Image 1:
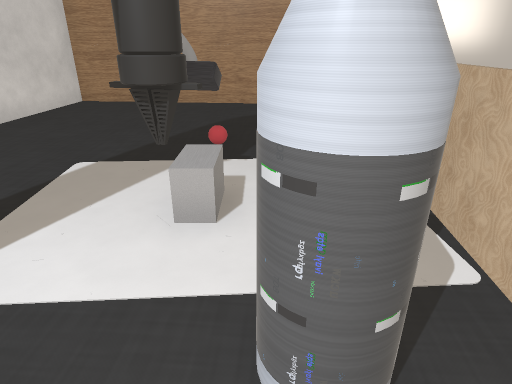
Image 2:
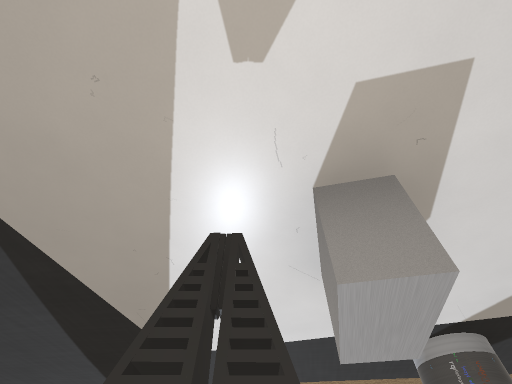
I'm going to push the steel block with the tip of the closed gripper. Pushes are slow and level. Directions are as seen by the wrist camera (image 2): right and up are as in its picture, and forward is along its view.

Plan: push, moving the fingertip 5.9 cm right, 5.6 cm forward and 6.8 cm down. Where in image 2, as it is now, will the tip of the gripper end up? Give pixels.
(348, 348)

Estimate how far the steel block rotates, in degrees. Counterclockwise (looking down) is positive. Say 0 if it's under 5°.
13
